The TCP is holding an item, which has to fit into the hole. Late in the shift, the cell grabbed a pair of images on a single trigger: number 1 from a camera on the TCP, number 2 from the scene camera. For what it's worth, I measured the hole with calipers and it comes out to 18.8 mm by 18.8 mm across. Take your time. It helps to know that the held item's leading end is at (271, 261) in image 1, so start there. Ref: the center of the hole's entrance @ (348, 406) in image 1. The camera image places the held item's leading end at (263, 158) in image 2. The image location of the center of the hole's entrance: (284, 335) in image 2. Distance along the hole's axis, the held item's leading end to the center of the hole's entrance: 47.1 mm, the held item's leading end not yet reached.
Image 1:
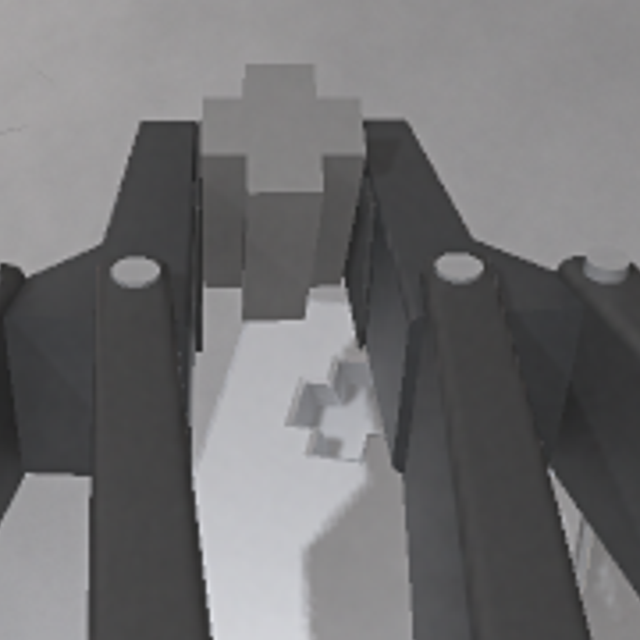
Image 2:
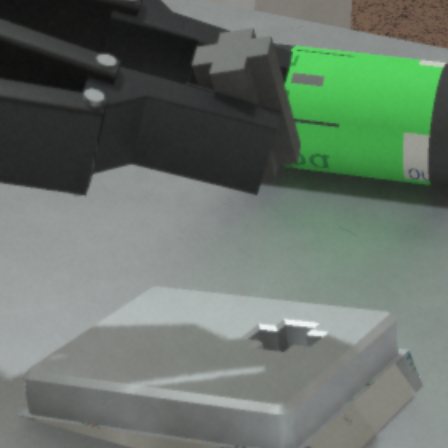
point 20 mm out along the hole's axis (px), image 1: (321, 349)
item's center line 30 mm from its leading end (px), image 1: (282, 130)
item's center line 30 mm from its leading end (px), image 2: (232, 53)
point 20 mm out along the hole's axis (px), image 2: (278, 262)
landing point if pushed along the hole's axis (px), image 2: (278, 334)
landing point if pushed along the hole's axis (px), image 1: (344, 415)
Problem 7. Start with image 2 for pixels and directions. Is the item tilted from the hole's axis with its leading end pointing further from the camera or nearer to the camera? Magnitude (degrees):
further, 16°
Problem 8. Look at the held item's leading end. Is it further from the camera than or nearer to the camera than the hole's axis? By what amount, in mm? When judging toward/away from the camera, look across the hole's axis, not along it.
further, 1.1 mm
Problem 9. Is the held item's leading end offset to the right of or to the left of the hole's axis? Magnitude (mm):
left, 1.5 mm
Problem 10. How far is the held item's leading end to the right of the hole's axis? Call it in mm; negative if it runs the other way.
-1.5
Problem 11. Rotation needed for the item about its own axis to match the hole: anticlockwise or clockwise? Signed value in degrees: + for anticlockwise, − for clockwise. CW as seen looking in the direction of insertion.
-18
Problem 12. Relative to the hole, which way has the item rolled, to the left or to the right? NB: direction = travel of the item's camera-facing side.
right
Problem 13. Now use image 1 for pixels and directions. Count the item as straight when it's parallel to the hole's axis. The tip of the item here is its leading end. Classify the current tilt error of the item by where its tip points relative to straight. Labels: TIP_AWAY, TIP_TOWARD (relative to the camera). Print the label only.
TIP_AWAY
